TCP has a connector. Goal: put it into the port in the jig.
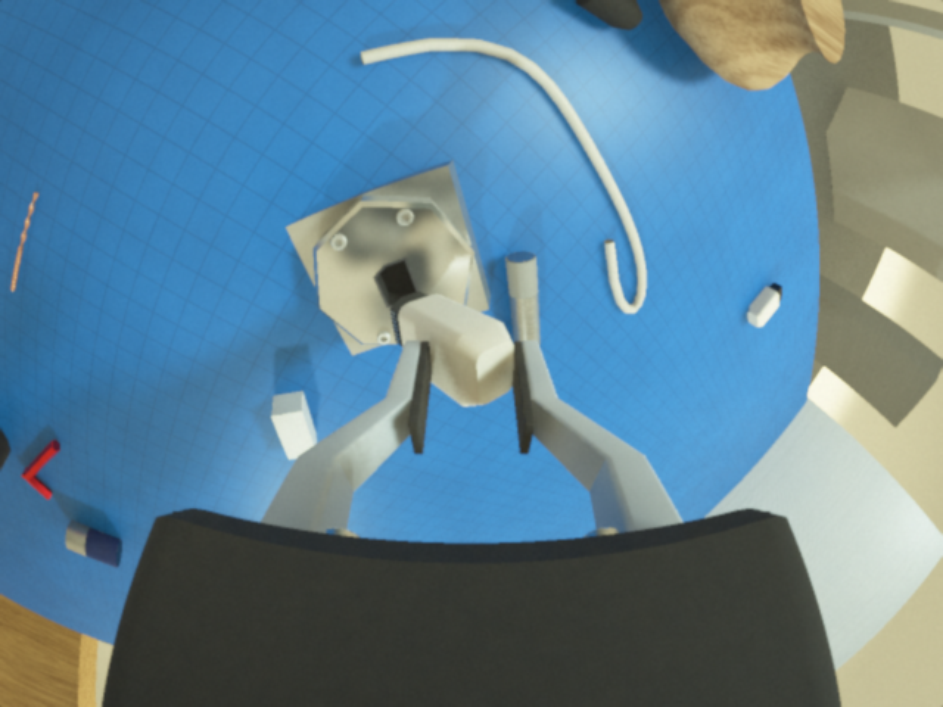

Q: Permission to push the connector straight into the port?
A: Not yet. Swing the connector's rear end 27° to the left and 9° further from the camera, pivoting on its tip. Twist it 14° anticlockwise, as seen from its rear end. Move the connector 3.1 mm to the left and 5.1 mm nearer to the camera. Then slide it straight in.
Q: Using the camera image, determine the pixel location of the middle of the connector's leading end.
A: [407, 320]
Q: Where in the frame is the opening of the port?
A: [397, 286]
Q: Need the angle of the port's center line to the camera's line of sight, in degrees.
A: 26°
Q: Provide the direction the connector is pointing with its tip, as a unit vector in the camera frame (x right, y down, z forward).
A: [-0.62, -0.37, 0.69]
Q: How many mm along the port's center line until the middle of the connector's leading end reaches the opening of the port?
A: 18.0 mm
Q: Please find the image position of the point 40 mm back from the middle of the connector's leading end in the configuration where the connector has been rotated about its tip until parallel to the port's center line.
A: [414, 395]
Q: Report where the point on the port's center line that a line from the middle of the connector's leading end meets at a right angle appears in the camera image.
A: [398, 308]
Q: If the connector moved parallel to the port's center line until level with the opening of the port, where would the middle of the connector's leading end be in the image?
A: [405, 297]
